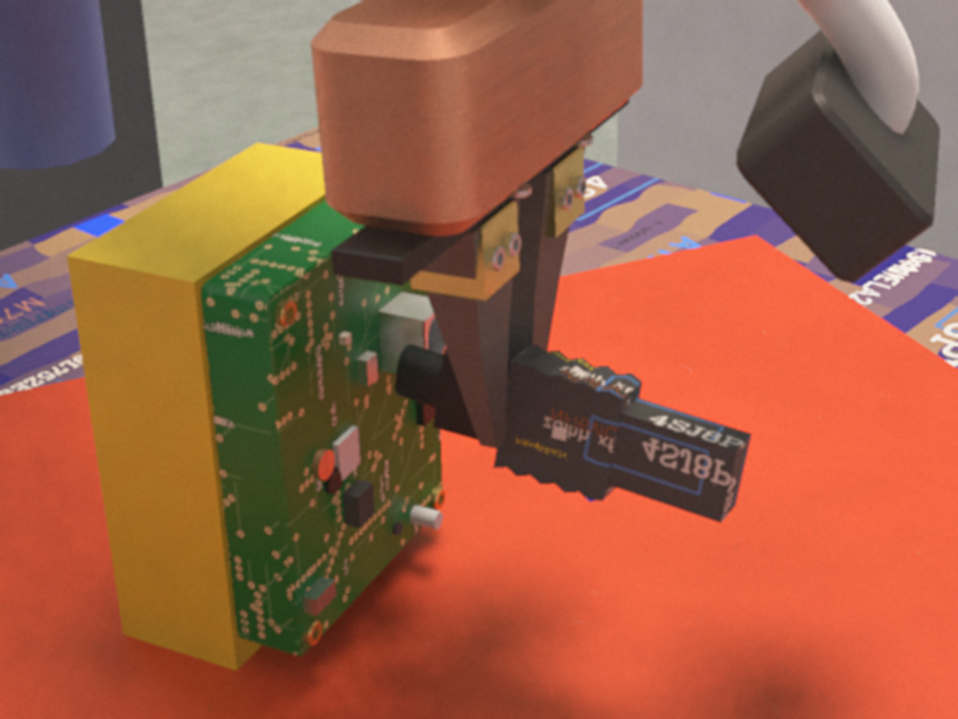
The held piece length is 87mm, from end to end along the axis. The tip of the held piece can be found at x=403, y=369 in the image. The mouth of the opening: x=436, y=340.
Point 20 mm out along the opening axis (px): x=506, y=355
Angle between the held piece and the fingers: 98 deg
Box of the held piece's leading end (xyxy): [394, 344, 413, 393]
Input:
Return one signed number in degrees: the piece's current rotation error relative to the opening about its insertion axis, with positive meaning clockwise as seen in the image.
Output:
9
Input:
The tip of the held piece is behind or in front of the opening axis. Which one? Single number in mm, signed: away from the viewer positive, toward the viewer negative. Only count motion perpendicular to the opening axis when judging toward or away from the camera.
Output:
-17
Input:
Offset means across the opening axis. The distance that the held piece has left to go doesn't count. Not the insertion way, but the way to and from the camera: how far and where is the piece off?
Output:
17 mm too close to the camera
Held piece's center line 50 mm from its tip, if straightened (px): x=591, y=411
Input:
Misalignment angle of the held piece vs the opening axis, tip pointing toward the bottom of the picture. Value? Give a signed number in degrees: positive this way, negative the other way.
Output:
-5
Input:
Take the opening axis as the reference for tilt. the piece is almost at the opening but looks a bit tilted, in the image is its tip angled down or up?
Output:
its tip is angled up.
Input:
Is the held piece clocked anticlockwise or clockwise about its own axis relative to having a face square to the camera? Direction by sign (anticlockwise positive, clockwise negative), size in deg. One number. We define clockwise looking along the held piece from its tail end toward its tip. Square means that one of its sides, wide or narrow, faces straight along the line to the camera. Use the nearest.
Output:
25
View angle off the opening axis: 65 deg
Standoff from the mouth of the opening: 1 mm
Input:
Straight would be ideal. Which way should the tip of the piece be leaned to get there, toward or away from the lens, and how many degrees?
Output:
Away from the lens, 3°
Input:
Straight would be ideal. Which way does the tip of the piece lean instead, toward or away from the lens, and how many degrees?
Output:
Toward the lens, 3°
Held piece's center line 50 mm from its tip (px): x=589, y=430
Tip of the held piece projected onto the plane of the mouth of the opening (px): x=401, y=368
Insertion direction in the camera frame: [-0.90, -0.19, 0.40]
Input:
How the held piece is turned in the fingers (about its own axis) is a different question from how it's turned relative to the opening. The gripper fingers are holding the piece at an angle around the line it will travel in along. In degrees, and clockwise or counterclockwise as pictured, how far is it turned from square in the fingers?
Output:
8 degrees, clockwise
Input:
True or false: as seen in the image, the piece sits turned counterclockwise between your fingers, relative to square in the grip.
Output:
False
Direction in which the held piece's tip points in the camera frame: [-0.89, -0.28, 0.35]
